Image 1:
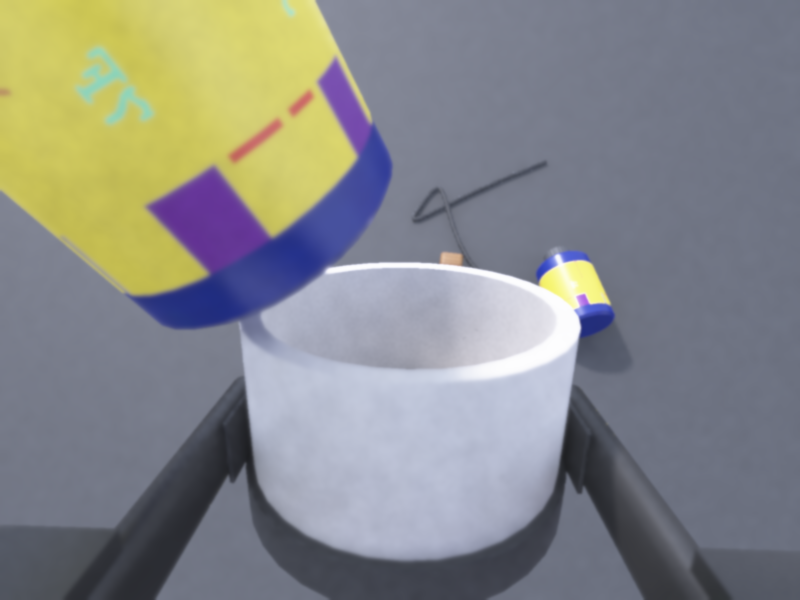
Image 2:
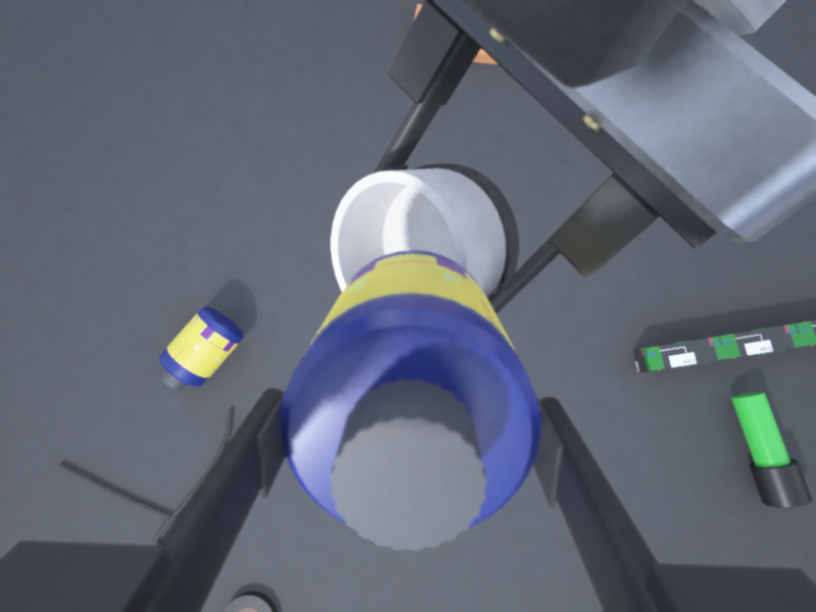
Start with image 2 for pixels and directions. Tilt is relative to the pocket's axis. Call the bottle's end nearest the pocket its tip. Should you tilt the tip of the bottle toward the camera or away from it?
toward

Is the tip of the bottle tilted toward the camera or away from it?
away

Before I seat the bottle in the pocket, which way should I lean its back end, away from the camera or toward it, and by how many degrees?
Away from the camera, by 32 degrees.

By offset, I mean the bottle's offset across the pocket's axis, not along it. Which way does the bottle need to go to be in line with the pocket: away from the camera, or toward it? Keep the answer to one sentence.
It needs to go away from the camera.

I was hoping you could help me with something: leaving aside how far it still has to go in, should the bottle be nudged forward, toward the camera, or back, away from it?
back

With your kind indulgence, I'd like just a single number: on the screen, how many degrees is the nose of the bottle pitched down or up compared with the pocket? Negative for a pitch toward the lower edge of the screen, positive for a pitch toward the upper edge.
+13°

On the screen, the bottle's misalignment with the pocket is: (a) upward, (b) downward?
(b) downward
